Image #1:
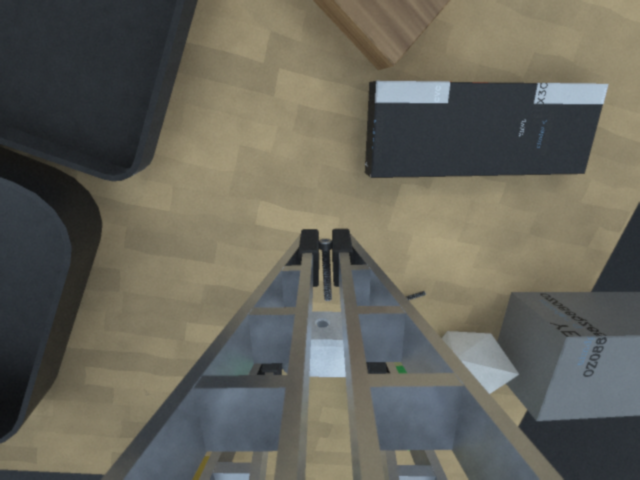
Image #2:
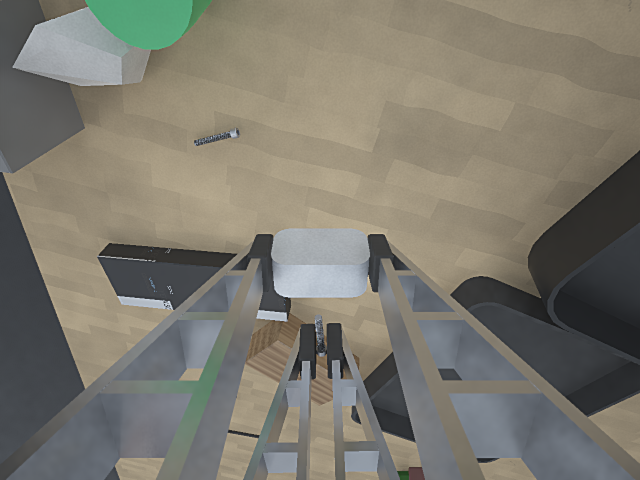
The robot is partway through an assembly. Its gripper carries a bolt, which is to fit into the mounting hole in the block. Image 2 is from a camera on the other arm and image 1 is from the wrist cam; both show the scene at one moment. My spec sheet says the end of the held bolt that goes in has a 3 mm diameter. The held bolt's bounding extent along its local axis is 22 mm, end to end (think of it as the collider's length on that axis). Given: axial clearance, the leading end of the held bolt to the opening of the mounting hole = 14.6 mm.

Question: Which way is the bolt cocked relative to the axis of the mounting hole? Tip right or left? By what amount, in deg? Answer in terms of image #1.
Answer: right, 4 degrees

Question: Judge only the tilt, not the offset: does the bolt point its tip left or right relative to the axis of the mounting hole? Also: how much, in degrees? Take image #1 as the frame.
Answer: right, 4 degrees

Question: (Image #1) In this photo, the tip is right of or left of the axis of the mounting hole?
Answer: right

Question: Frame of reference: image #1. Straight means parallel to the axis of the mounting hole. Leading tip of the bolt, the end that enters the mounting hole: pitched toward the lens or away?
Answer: Toward the lens

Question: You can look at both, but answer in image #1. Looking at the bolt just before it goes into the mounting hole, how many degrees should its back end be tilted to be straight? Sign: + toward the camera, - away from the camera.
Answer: +3°

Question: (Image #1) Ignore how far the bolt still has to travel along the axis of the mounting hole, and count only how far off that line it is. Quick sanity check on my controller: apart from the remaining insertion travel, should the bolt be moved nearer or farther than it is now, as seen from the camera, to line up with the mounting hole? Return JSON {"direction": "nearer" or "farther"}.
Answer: {"direction": "farther"}

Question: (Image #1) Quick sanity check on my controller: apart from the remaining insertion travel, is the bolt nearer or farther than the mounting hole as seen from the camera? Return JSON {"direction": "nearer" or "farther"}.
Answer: {"direction": "nearer"}
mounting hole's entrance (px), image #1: [322, 322]
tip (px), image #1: [328, 299]
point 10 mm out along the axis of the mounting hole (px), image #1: [322, 300]
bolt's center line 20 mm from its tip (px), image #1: [325, 247]
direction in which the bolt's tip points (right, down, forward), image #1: [0.05, 0.93, 0.36]
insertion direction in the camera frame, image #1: [-0.02, 0.91, 0.40]
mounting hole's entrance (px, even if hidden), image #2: [322, 278]
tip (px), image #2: [318, 317]
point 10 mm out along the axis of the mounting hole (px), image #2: [322, 297]
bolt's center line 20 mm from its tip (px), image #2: [321, 348]
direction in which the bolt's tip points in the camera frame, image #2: [-0.06, -0.78, -0.62]
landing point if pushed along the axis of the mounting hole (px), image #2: [318, 289]
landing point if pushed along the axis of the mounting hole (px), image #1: [327, 332]

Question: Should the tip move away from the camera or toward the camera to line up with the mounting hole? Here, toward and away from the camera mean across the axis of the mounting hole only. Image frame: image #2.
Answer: away

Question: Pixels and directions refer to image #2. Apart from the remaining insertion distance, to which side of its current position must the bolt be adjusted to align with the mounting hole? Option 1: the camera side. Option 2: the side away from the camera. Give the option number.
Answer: 2

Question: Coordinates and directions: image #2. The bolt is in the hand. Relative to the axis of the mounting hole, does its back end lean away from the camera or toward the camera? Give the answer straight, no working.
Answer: away
